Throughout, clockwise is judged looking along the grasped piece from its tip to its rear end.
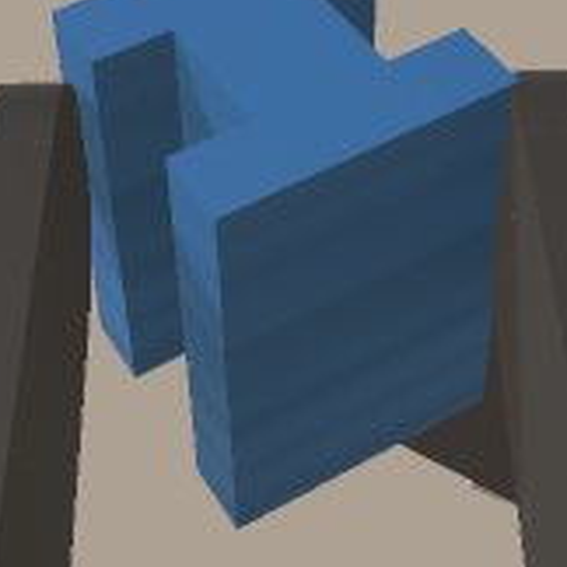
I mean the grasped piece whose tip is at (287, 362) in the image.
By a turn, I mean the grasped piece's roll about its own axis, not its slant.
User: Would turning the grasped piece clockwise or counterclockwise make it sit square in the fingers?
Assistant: counterclockwise
